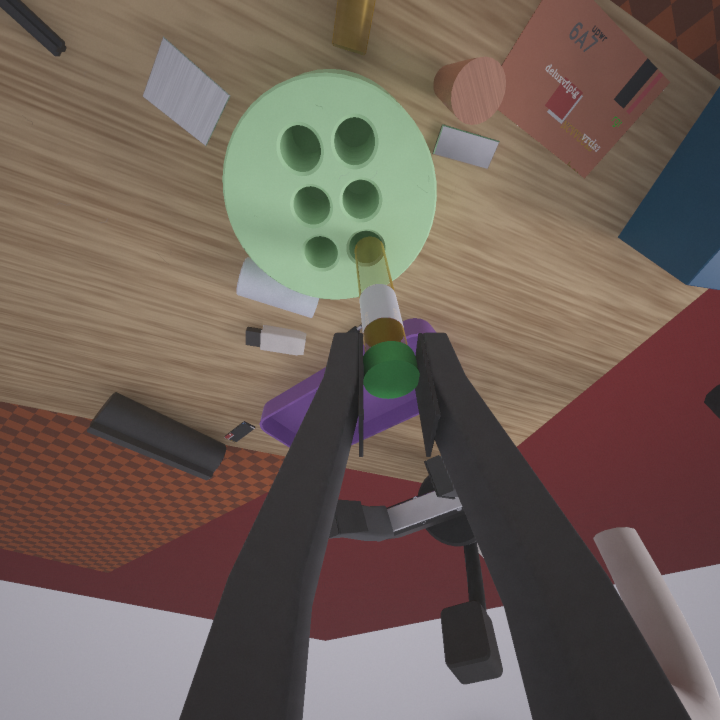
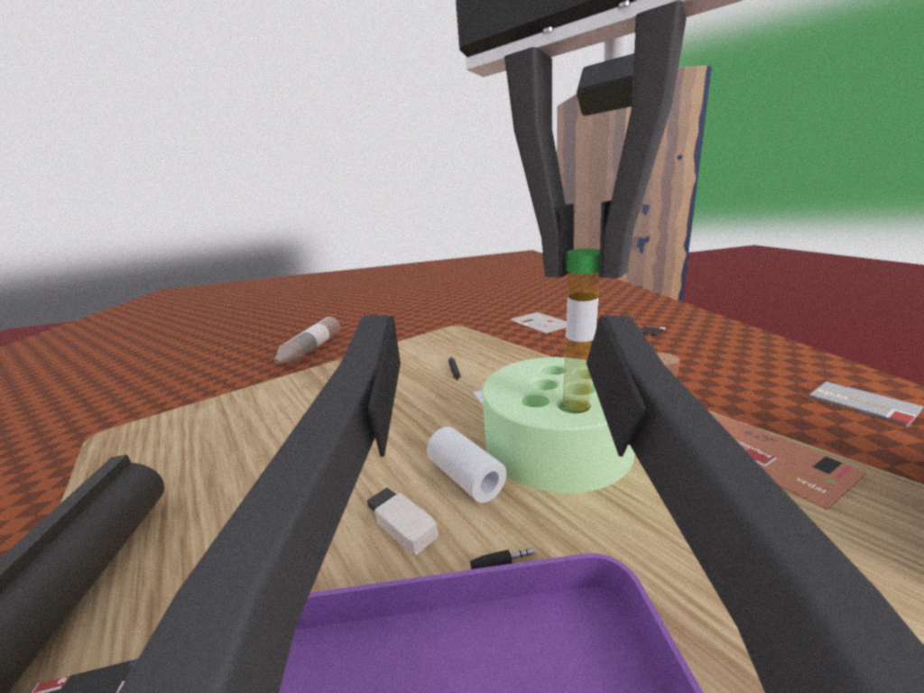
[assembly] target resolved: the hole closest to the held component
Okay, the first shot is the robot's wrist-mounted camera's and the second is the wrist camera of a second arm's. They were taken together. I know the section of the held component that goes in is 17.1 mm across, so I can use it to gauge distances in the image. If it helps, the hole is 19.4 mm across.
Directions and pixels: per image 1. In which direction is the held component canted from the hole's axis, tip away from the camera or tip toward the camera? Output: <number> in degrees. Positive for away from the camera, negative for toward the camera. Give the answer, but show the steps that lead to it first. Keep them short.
If it were straight, the held component would be seen about 24° from end-on
It's seen about 27° from end-on
Its rear end leans 27 - 24 = 3° away from the camera, so its tip points toward the camera
Answer: -3
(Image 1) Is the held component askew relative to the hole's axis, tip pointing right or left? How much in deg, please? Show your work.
Tip at (369, 250)
50 mm back along its center line: (377, 299)
If it were straight, that would be at (373, 296)
The difference has a component of 4.3 px right
At about 2.15 px/mm, that's 4.3 / 2.15 = 2.0 mm
Its rear end leans asin(2.0 / 50) = 2° that way, so its tip points left
Answer: Left, 2 degrees
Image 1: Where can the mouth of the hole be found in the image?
(365, 248)
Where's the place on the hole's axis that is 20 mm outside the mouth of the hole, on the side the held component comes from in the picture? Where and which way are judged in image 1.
(367, 264)
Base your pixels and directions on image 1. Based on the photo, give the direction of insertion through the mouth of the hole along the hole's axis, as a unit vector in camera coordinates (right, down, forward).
[-0.02, -0.67, 0.74]
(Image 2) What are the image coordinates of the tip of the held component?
(575, 405)
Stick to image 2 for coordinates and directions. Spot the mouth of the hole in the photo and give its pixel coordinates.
(573, 404)
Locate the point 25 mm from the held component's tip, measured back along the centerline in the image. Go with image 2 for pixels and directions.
(578, 372)
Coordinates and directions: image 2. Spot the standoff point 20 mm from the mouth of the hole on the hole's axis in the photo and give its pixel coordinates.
(573, 378)
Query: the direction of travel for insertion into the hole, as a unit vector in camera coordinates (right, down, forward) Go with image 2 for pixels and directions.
[0.08, 0.93, 0.36]
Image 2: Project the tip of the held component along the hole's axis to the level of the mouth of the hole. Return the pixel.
(575, 406)
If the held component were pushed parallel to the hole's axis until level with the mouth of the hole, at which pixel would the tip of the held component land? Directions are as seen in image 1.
(369, 249)
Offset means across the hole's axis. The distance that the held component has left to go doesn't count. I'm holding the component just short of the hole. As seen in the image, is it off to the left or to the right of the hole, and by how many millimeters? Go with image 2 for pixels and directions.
To the right, 1.7 mm
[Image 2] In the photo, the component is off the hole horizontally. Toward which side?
The right side
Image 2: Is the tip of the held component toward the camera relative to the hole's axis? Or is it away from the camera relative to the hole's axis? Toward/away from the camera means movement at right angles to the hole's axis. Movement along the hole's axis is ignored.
Toward
